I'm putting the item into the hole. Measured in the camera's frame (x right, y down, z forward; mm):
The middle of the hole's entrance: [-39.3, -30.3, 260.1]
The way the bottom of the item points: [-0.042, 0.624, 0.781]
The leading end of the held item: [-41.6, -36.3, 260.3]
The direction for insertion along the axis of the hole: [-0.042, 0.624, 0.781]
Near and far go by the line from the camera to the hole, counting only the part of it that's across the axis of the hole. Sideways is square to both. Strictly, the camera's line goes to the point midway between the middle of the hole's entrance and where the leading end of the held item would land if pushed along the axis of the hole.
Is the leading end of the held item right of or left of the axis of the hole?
Left

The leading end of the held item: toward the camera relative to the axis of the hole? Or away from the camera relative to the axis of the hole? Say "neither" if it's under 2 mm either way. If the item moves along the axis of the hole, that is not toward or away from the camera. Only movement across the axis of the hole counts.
Away

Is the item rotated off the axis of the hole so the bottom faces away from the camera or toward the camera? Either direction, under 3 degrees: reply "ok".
ok
